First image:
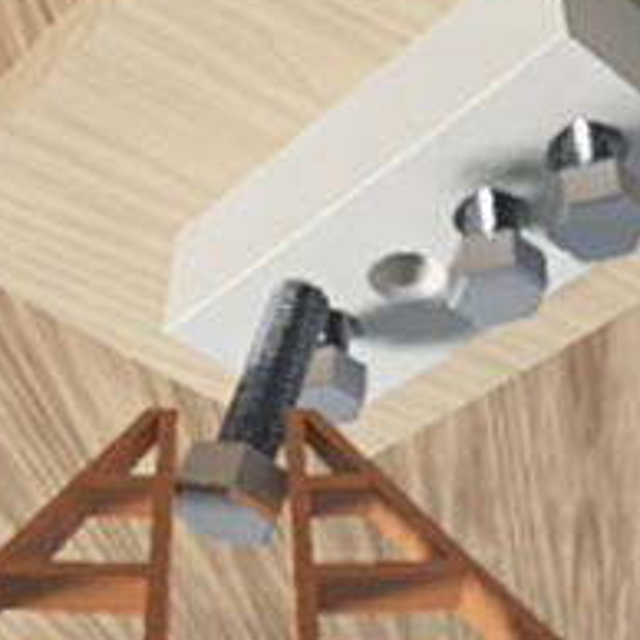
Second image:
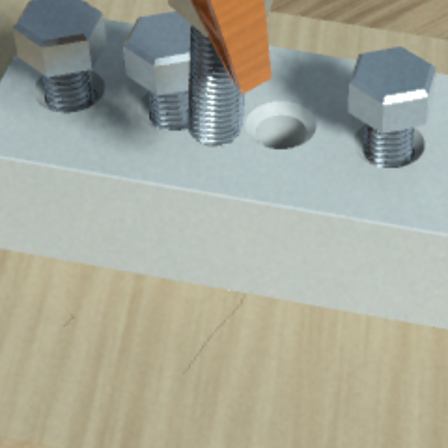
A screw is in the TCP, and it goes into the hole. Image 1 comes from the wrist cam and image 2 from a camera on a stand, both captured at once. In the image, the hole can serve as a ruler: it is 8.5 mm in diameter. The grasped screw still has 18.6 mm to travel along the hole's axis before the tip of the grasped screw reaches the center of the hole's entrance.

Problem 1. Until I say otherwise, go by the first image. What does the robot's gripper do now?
Swing the screw's back end 13° to the right, pivoting on its tip. Shift the screw 14.4 mm to the right and 18.0 mm away from the viewer. Then slide it straight in.
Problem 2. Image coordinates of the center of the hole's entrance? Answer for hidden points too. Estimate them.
(404, 277)
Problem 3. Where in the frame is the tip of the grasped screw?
(302, 296)
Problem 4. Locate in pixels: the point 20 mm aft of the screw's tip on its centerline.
(258, 418)
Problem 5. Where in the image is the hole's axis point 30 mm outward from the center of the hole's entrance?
(405, 445)
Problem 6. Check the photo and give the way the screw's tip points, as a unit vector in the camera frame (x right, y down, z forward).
[0.31, -0.62, 0.72]
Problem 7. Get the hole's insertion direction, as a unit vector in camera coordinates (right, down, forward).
[0.09, -0.64, 0.76]
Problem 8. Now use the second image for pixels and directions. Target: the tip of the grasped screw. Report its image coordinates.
(214, 126)
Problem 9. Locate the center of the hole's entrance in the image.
(280, 125)
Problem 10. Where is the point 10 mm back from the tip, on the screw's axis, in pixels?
(217, 83)
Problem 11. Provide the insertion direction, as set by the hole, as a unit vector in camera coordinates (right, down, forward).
[-0.04, 0.66, 0.75]
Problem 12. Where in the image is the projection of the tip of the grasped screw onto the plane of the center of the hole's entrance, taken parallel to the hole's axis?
(220, 216)
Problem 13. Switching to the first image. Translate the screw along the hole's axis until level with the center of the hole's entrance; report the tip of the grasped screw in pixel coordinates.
(309, 194)
